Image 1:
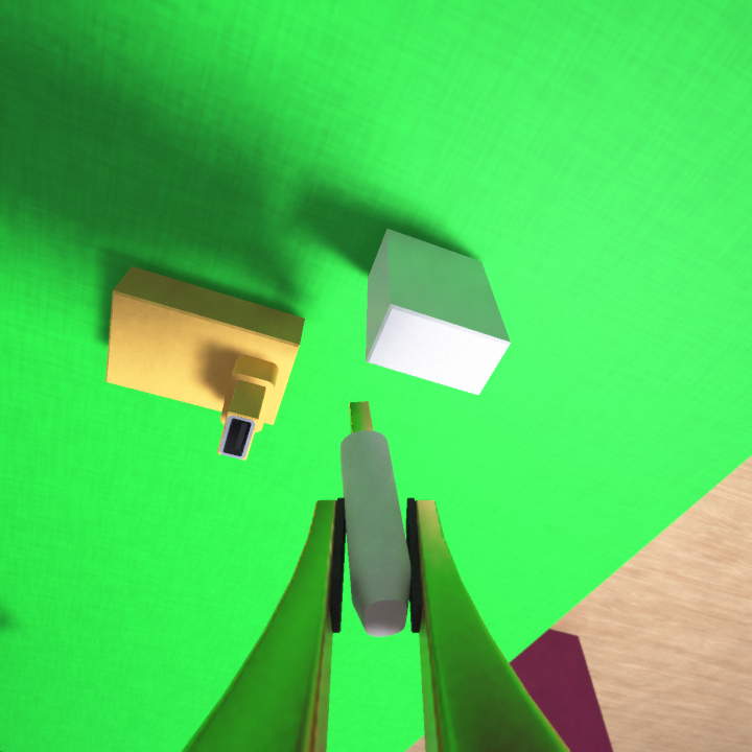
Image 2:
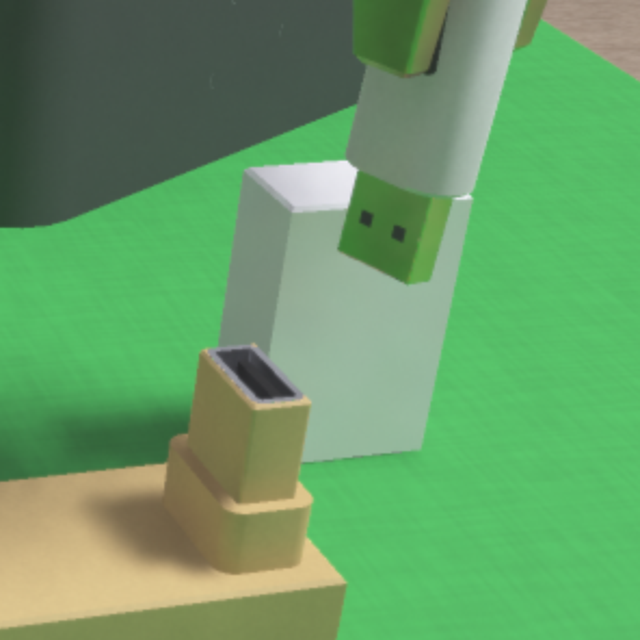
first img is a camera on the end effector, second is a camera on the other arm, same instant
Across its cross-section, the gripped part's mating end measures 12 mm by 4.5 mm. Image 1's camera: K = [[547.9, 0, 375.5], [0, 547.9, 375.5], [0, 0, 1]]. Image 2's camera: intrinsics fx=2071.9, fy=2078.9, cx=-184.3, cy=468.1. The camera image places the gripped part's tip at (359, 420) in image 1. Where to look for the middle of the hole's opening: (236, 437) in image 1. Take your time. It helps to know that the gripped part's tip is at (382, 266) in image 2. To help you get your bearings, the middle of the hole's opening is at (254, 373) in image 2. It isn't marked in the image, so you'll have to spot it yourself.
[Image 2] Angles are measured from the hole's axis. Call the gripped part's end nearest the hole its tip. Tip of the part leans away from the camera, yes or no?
No
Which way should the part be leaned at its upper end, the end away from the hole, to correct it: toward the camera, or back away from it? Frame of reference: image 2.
Toward the camera
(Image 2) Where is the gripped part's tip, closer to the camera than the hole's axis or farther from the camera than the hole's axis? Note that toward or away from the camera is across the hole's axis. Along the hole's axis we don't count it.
Farther
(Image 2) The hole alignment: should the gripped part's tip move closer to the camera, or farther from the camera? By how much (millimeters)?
Closer, 29 mm
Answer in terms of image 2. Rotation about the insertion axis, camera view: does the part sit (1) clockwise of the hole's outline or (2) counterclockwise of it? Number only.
2
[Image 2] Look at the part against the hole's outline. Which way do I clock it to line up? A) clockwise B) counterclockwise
A
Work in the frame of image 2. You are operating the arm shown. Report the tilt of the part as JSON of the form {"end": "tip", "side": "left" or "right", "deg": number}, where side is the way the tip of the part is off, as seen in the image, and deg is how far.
{"end": "tip", "side": "left", "deg": 4}
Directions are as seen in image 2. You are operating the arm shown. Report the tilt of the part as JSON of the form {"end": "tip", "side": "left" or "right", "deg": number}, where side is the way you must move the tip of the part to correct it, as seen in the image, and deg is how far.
{"end": "tip", "side": "right", "deg": 4}
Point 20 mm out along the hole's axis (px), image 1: (218, 500)
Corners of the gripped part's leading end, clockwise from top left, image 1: (349, 401), (368, 400), (369, 438), (350, 440)
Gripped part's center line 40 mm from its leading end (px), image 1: (379, 570)
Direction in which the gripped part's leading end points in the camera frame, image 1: [-0.11, -0.60, 0.79]
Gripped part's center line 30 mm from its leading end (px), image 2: (444, 33)
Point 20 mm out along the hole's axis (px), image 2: (279, 215)
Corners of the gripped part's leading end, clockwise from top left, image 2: (335, 251), (358, 247), (431, 281), (407, 286)
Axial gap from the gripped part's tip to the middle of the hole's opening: 3 mm
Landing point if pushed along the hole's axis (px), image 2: (378, 289)
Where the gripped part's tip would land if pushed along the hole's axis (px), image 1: (359, 411)
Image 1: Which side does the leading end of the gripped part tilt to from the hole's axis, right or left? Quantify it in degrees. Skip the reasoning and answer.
Left, 6°
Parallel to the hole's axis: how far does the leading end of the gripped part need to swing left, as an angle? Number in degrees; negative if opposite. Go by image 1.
-6
